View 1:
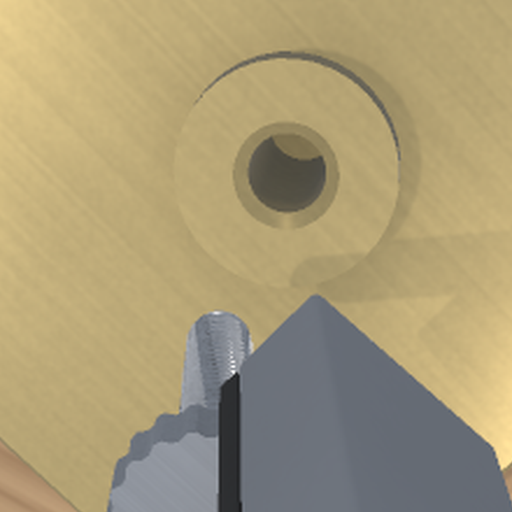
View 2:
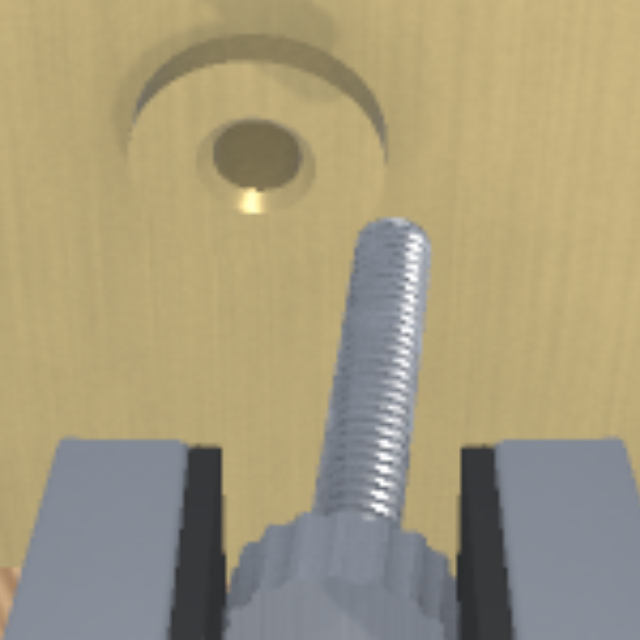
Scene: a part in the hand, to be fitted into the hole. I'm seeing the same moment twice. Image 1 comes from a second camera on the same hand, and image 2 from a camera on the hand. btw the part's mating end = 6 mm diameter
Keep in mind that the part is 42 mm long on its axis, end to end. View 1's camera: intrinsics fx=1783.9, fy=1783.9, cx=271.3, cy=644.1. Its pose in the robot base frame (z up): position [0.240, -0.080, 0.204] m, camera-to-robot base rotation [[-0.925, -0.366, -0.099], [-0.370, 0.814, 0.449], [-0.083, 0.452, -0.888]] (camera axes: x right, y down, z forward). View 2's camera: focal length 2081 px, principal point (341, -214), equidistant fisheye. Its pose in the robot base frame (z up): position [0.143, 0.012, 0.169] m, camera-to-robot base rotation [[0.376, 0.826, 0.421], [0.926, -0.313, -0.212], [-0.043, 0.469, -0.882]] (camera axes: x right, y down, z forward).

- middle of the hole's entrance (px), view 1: (286, 176)
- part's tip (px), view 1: (219, 341)
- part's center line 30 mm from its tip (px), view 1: (212, 463)
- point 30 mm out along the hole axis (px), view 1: (257, 258)
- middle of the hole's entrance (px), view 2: (255, 166)
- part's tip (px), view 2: (393, 246)
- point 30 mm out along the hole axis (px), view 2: (224, 421)
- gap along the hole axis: 15.1 mm
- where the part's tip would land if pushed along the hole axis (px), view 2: (398, 126)
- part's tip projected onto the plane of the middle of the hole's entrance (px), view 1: (236, 294)
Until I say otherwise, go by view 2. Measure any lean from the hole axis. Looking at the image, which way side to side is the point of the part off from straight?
Right
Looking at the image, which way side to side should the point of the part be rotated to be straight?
Left
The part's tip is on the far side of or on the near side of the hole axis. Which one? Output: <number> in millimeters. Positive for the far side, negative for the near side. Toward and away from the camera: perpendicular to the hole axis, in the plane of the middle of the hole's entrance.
-5.3
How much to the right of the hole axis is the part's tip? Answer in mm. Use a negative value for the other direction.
11.4
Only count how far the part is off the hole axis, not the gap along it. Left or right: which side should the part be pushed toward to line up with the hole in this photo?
left
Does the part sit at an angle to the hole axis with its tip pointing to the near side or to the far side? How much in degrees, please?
far side, 4°
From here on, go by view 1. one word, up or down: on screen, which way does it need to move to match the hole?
up
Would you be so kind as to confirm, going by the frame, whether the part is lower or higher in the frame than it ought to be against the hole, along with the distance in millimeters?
Lower, 11.6 mm
